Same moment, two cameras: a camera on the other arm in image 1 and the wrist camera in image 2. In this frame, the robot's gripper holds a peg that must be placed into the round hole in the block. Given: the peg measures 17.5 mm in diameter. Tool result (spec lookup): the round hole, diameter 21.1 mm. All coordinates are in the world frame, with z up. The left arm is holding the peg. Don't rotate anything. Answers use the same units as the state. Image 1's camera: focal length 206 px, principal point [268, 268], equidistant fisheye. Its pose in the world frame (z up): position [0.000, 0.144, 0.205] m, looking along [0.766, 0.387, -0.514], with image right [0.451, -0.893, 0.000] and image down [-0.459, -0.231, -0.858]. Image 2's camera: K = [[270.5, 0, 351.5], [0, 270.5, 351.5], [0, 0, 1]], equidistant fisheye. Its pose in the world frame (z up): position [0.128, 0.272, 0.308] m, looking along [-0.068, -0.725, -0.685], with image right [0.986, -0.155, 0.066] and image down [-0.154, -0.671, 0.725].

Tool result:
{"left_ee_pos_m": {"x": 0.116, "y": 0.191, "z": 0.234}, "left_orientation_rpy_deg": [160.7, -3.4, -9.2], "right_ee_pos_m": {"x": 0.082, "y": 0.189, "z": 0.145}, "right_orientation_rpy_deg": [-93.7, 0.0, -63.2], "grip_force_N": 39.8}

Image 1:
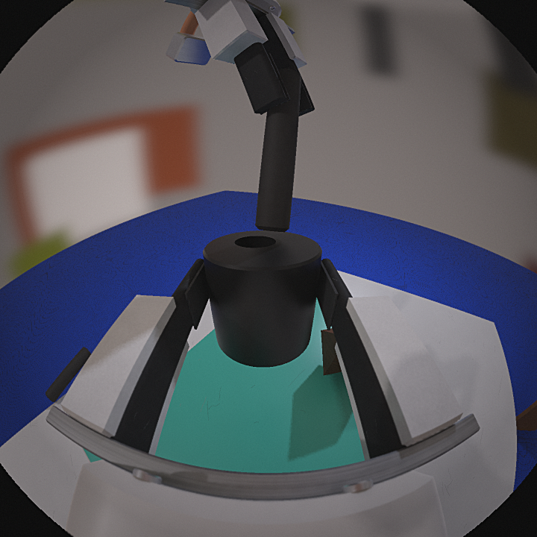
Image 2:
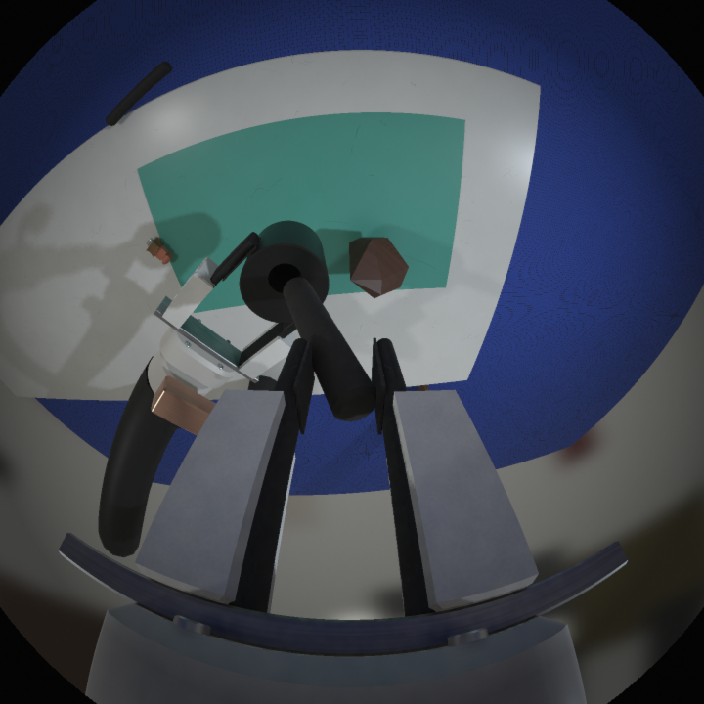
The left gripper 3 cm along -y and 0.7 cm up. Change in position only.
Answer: {"x": 0.000, "y": -0.030, "z": 0.007}
